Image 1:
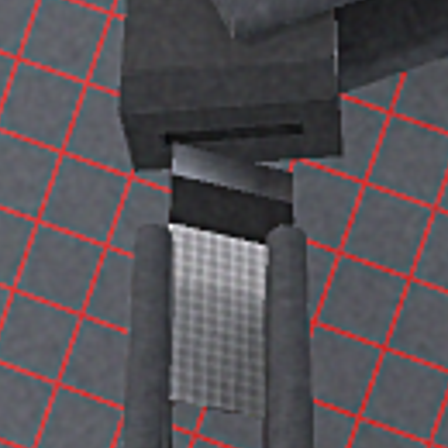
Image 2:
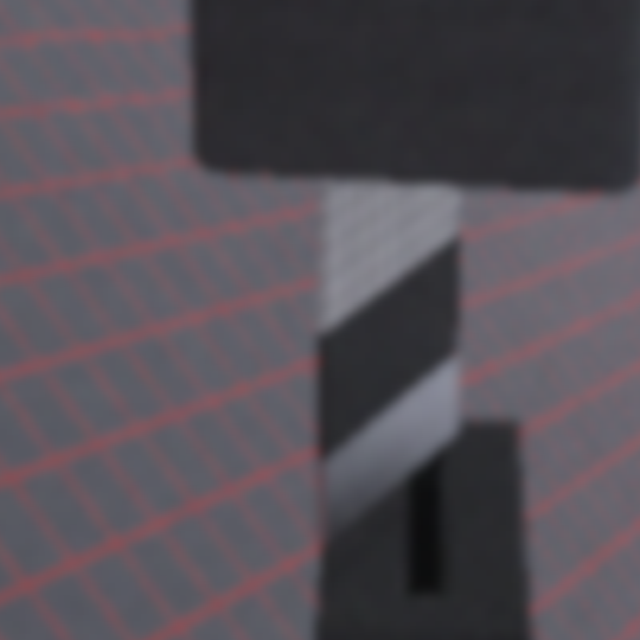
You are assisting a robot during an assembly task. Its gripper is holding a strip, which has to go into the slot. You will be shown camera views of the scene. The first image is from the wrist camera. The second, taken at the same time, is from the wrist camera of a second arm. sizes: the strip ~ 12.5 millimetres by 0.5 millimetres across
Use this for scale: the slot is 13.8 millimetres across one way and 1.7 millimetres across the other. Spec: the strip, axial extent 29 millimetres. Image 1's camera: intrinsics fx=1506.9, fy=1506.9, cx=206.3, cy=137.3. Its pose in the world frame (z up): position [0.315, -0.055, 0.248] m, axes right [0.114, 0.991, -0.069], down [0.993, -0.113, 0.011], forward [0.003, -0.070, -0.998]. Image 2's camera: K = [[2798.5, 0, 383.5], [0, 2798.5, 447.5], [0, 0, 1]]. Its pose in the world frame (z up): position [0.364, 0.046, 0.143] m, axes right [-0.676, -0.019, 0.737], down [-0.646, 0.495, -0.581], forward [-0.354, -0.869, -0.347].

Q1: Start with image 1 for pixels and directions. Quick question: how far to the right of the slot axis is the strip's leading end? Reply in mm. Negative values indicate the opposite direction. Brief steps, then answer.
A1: Tip at (232, 158), slot at (232, 136)
Gap along the axis ≈ 1.6 mm
Pushed straight in, it lands at (232, 146)
Its miss has a component of 0.8 px to the right
Scale that way ≈ 10.07 px/mm
Offset = 0.8 / 10.07 = 0.1 mm
So: 0.1
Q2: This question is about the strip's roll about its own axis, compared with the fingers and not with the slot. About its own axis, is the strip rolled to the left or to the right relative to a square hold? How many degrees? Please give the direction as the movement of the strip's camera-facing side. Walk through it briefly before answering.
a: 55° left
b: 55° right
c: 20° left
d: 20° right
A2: Across its tip, its midline runs from (173, 144) to (290, 173)
Square in the fingers, that would run from (170, 158) to (295, 159)
So it's rolled about 20° to the right
So: d
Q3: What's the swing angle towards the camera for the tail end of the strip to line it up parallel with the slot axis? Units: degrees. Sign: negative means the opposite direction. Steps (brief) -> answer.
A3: If it were straight, the strip would be seen about 49° from end-on
It's seen about 49° from end-on
Its tail end leans 49 - 49 = 0°
So: 0
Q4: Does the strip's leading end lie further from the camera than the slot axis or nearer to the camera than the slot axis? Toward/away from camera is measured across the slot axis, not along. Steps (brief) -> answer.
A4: Image 1: tip at (232, 158), slot at (232, 136)
Image 2: tip at (390, 483), slot at (424, 516)
Let g be the gap along the axis, d the offset away from image 1's camera, and s the offset to the right in image 1
s ≈ 0.1 mm
In image 1 it looks 2.2 mm out along the axis: 0.74 g + 0.67 d = 2.2
In image 2 it looks -1.5 mm across the axis (right is positive): -0.99 d - 0.12 s = -1.5
Solving: g = 1.6 mm, d = 1.5 mm
So: further
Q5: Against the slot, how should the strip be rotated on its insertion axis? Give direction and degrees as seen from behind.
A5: Anticlockwise 27°
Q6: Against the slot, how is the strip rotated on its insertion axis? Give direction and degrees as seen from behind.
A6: Clockwise 27°
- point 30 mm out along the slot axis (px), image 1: (230, 396)
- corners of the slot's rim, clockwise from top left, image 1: (162, 135), (300, 125), (302, 136), (164, 146)
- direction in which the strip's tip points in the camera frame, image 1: [0.02, -0.74, 0.67]
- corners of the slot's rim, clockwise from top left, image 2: (407, 448), (442, 449), (443, 591), (404, 591)
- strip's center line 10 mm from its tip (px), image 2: (391, 279)
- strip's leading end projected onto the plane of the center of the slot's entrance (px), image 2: (390, 515)
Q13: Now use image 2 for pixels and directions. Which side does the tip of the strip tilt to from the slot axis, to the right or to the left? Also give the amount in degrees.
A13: 0°
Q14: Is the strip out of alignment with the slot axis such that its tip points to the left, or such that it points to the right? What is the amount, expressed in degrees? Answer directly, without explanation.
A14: 0°
